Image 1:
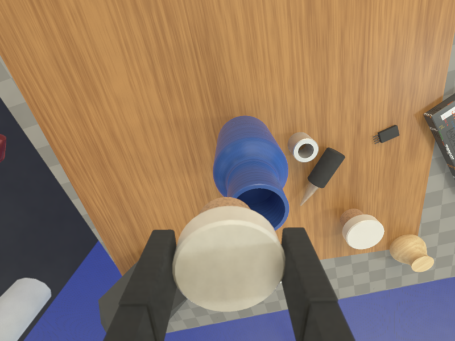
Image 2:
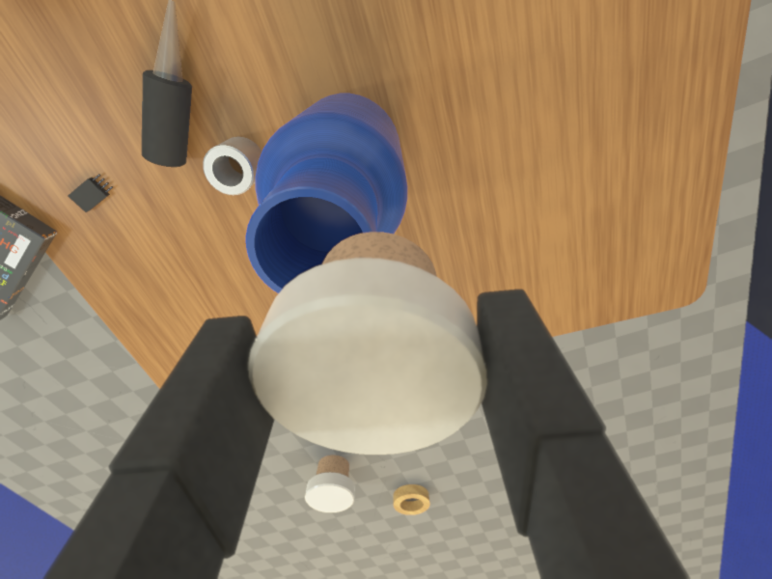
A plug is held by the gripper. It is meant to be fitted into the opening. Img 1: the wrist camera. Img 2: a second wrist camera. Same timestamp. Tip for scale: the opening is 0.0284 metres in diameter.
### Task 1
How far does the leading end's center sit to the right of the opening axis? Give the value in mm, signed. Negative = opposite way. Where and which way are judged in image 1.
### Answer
-16.5

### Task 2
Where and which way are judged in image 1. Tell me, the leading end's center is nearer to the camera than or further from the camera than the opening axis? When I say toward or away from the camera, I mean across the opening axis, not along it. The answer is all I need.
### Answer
Nearer

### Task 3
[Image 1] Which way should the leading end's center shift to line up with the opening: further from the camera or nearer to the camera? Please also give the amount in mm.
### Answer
Further, 4.9 mm

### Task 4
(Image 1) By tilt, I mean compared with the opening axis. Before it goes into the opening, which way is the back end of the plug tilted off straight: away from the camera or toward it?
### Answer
The back end is tilted 5° toward the camera.

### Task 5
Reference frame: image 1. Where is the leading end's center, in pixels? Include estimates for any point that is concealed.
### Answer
[225, 222]

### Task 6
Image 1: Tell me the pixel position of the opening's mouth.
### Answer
[258, 211]

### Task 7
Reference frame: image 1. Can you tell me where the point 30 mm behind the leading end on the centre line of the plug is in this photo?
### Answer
[230, 270]

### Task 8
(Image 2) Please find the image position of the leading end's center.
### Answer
[378, 283]

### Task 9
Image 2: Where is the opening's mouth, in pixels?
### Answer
[311, 251]

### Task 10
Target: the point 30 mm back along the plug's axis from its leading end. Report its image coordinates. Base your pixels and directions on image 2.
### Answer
[367, 390]

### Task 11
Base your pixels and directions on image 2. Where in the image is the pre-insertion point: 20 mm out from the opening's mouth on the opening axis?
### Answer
[296, 292]

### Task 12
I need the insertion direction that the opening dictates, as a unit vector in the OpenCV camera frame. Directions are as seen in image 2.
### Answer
[-0.02, -0.52, 0.86]

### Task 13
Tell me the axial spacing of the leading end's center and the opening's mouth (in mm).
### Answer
13.4 mm

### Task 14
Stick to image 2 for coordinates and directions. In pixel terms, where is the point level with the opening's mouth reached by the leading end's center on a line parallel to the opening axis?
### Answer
[379, 257]

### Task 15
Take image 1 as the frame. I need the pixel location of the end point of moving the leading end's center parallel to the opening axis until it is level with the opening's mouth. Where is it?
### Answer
[226, 206]
